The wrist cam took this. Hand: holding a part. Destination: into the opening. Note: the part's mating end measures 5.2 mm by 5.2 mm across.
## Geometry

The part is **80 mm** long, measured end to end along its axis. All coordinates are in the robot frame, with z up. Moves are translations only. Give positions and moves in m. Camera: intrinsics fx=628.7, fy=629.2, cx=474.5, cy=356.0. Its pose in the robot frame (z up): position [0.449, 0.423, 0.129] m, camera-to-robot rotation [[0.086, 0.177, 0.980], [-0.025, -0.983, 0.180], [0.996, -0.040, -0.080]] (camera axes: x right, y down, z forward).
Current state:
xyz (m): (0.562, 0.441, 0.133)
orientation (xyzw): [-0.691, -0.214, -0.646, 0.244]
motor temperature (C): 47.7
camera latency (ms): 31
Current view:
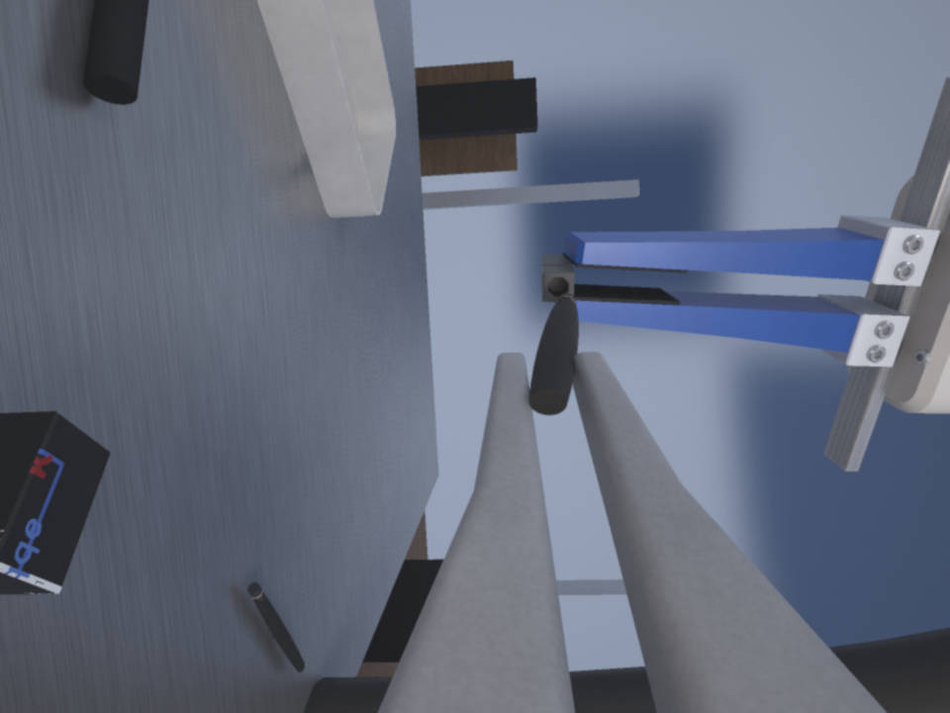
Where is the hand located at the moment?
(0.562, 0.441, 0.133)
